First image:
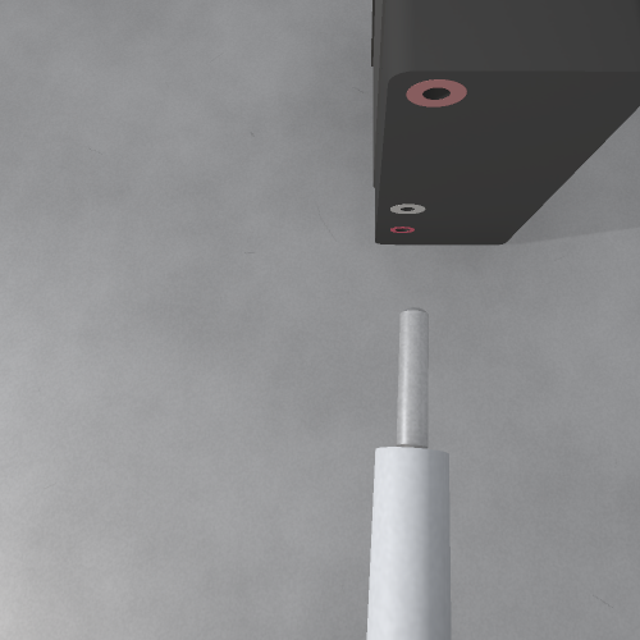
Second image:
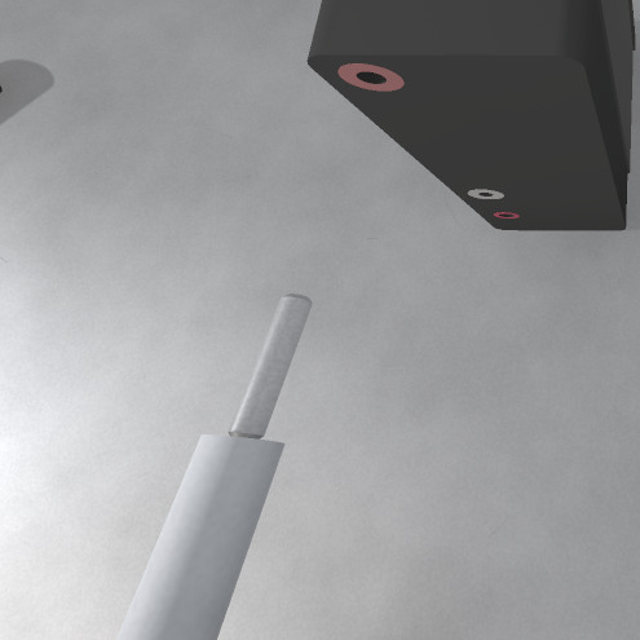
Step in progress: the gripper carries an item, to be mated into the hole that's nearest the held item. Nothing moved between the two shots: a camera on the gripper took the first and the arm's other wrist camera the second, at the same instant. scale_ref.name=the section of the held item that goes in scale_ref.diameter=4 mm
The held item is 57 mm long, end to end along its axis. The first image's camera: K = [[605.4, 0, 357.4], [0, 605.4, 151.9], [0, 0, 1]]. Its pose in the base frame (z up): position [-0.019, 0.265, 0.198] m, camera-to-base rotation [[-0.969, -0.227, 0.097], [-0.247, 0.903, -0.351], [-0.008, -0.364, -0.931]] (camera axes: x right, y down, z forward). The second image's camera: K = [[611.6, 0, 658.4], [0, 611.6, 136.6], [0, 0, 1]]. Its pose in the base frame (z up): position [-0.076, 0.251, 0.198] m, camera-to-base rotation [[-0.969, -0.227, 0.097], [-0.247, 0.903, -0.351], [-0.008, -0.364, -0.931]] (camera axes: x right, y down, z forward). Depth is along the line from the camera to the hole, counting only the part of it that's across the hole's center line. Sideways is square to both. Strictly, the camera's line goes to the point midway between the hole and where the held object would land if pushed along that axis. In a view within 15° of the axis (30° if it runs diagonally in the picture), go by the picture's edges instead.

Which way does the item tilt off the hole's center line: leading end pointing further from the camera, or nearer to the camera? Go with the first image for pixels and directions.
Further

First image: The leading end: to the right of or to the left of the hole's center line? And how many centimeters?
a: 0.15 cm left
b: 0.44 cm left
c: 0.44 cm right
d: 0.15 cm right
b

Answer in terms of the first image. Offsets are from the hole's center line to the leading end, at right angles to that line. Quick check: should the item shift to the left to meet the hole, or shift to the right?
It should shift to the right.

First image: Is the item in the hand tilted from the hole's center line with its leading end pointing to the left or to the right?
Right

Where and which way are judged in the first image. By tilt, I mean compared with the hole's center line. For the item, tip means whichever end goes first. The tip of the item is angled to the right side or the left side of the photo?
It is angled to the right side.

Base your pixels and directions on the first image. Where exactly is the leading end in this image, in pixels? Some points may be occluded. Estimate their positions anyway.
(414, 310)

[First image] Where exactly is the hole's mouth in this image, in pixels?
(436, 93)

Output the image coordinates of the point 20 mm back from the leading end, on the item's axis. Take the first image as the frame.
(411, 469)

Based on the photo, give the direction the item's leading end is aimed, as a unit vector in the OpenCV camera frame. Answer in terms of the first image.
[0.07, -0.85, 0.52]

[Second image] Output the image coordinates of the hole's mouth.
(371, 77)

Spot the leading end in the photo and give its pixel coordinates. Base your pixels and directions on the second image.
(298, 296)

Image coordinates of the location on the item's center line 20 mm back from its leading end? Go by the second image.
(237, 457)

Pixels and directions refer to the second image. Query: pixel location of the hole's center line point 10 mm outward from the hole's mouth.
(360, 136)

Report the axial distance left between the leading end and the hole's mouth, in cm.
3.40

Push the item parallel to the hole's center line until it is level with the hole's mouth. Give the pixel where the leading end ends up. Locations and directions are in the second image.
(345, 78)

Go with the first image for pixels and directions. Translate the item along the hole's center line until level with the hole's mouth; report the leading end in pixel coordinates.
(409, 94)

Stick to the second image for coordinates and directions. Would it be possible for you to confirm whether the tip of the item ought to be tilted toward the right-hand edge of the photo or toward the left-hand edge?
It ought to be tilted toward the left-hand edge.

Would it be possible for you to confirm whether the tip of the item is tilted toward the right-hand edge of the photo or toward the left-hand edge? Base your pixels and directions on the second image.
It is tilted toward the right-hand edge.
